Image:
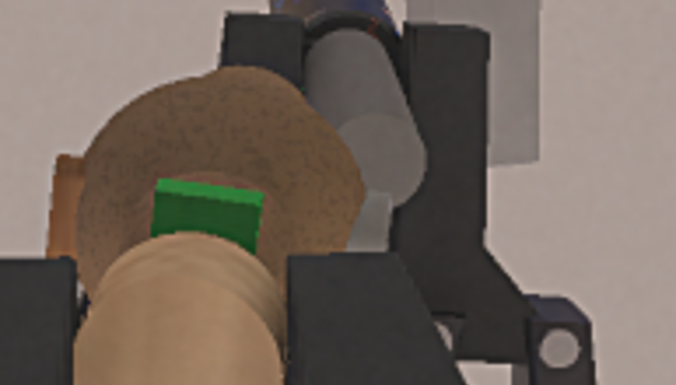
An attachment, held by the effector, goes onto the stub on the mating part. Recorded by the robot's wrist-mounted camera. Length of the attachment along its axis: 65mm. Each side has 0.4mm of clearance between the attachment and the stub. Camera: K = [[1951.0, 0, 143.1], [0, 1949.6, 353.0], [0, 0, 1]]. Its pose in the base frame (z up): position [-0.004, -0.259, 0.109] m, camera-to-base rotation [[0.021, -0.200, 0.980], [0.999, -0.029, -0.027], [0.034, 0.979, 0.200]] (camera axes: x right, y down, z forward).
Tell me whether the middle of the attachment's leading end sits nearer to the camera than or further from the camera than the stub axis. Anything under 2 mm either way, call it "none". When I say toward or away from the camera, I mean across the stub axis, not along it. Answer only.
nearer
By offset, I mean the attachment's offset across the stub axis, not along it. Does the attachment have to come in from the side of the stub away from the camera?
No
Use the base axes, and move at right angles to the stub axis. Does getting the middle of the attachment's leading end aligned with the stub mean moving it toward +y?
yes
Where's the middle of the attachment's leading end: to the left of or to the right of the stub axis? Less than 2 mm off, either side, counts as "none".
left
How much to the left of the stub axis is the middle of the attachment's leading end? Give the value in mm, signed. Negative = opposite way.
+13.0
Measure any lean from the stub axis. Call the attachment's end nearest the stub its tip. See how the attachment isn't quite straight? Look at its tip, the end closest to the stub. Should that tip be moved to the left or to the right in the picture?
Left
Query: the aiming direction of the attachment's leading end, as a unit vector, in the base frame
[0.98, 0.10, -0.17]
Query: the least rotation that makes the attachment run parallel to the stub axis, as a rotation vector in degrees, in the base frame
[-1, 2, -6]
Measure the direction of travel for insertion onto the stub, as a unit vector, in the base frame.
[0.98, 0.00, -0.21]
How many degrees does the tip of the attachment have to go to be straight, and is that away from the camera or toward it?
3°, toward the camera
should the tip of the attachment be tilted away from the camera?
no
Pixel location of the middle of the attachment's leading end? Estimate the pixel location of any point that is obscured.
(241, 141)
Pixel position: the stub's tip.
(374, 163)
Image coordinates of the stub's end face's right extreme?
(425, 152)
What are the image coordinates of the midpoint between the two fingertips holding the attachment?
(182, 324)
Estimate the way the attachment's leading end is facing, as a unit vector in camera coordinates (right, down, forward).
[0.12, -0.36, 0.92]
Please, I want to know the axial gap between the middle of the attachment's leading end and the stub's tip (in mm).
1.0
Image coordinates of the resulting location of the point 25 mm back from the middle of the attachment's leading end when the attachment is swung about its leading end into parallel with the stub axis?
(249, 222)
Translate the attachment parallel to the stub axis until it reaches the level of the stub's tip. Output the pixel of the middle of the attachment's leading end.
(240, 138)
